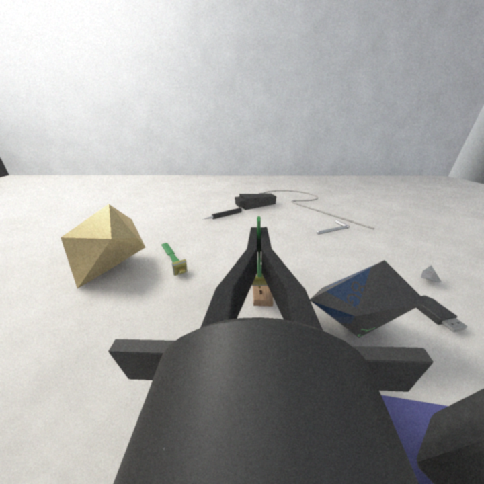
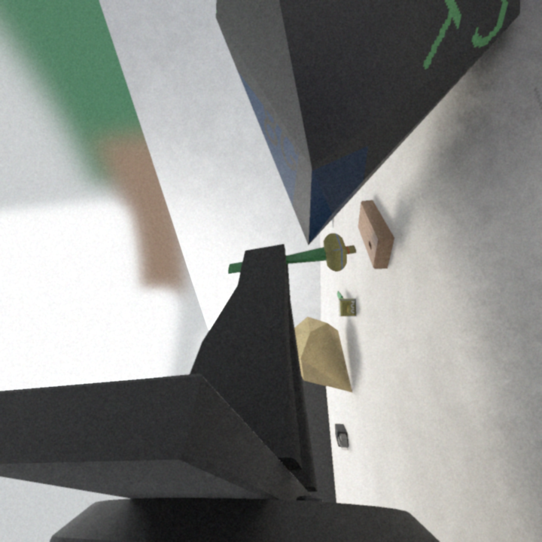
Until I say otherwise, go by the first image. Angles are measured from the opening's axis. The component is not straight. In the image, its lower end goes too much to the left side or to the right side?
right
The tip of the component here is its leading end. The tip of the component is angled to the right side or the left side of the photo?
It is angled to the right side.
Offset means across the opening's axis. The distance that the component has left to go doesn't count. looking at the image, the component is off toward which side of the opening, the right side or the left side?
the left side
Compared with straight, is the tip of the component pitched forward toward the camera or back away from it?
The tip is pitched back away from the camera.
